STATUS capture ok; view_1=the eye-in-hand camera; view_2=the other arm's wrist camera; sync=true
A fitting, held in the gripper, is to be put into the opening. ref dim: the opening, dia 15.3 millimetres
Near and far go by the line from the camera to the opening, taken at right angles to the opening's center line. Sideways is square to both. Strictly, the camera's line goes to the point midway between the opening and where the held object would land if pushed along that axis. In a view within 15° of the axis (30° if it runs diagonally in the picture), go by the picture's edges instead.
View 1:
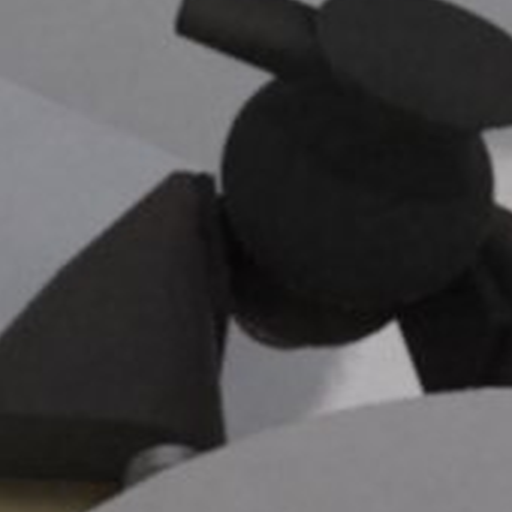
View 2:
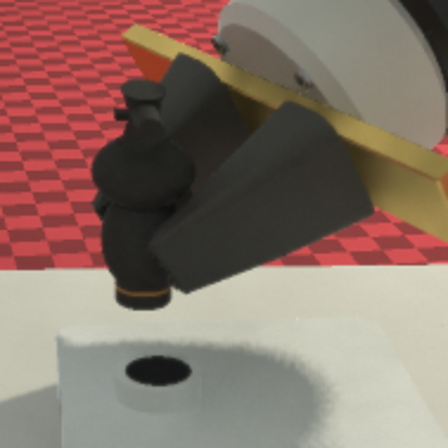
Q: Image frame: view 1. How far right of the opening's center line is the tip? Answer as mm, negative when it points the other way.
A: 16

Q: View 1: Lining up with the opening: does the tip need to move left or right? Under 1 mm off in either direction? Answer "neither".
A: Left
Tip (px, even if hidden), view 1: (281, 297)
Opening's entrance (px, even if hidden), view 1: (148, 286)
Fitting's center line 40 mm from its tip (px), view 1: (388, 122)
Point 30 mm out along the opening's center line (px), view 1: (168, 182)
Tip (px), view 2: (143, 299)
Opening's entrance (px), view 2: (158, 370)
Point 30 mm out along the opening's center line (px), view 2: (159, 246)
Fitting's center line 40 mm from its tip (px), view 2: (143, 130)
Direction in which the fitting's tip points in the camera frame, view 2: [-0.03, 0.85, 0.53]
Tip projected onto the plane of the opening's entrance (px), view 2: (143, 341)
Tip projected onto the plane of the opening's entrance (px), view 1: (264, 325)
